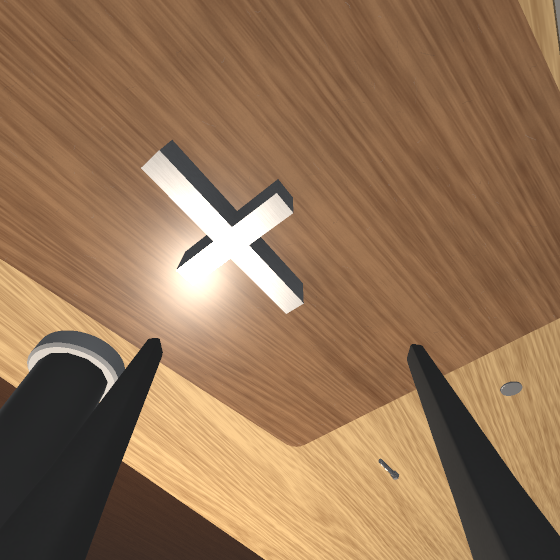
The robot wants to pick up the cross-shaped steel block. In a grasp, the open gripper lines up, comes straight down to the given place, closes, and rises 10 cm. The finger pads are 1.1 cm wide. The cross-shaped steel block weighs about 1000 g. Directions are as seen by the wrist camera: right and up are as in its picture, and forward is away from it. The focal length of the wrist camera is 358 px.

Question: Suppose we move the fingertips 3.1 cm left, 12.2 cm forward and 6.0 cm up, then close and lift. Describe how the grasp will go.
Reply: It's held firmly, and lifts cleanly.

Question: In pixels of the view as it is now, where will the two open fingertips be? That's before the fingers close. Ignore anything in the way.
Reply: (173, 240) and (312, 243)

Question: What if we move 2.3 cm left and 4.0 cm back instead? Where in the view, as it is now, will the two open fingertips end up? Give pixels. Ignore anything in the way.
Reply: (51, 368) and (382, 376)

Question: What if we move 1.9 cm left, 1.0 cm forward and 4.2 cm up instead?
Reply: (126, 252) and (358, 257)

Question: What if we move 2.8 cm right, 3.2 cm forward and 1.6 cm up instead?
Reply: (233, 303) and (439, 308)
